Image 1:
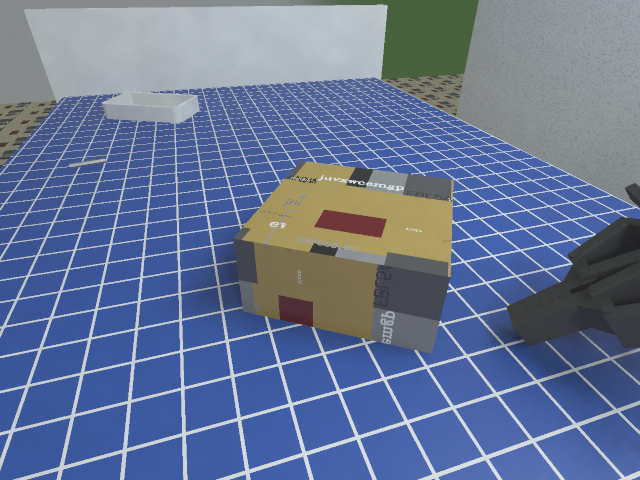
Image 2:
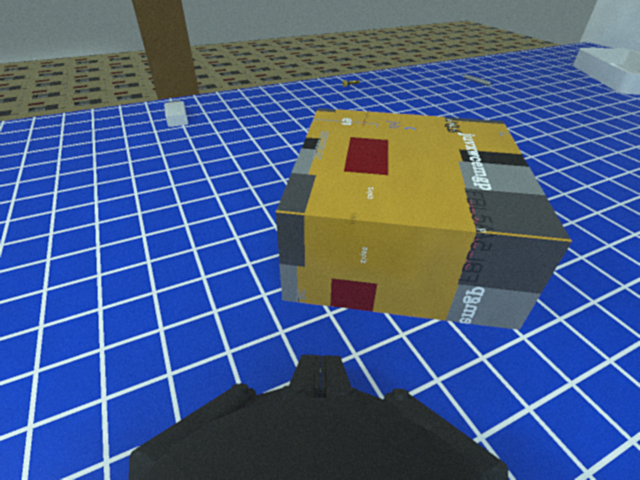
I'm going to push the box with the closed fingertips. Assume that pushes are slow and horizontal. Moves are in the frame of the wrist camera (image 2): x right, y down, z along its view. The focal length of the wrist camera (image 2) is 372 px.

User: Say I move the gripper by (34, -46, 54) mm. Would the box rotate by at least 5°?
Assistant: No.

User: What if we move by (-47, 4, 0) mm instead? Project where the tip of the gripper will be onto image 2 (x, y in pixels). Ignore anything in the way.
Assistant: (198, 390)

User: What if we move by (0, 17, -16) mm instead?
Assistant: (320, 446)

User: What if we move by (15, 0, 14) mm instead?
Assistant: (355, 366)

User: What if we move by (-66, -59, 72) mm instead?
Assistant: (205, 230)

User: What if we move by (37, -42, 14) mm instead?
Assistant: (409, 268)
